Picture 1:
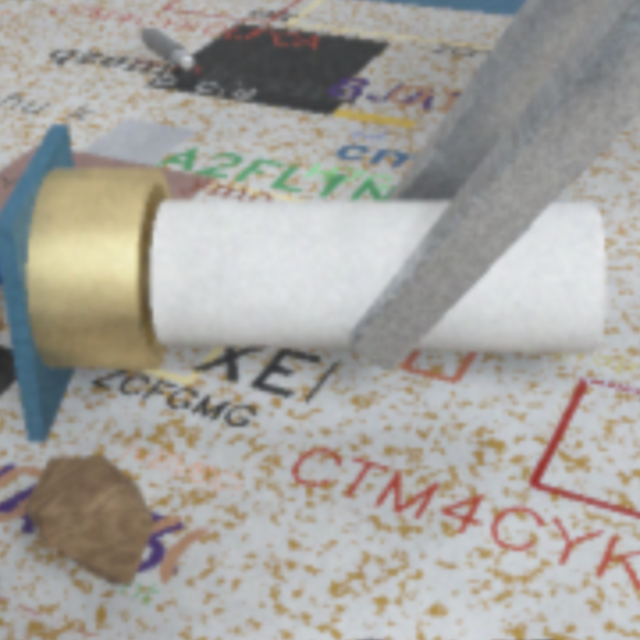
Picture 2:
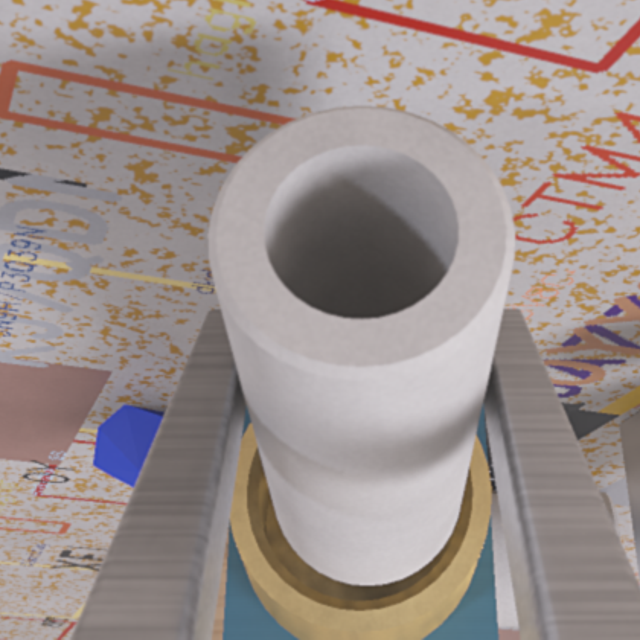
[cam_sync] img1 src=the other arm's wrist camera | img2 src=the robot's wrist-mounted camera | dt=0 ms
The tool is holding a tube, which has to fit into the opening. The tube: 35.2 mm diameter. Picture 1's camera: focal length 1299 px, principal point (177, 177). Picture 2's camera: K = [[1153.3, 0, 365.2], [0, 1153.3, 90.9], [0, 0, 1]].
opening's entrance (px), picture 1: (157, 269)
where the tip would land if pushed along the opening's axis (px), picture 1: (156, 272)
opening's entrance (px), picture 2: (359, 489)
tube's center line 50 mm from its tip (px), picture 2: (365, 389)
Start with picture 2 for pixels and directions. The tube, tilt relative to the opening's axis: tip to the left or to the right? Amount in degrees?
0°
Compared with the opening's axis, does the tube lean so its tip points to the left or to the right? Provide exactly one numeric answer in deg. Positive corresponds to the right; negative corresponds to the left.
0
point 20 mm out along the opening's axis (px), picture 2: (359, 456)
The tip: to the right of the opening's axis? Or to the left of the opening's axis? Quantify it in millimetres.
right, 1.4 mm
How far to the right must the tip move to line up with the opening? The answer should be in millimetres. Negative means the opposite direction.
-1.4
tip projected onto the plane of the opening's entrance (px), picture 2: (367, 487)
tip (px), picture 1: (164, 273)
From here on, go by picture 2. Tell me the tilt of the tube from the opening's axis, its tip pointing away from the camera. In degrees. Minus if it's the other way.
0
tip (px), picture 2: (367, 484)
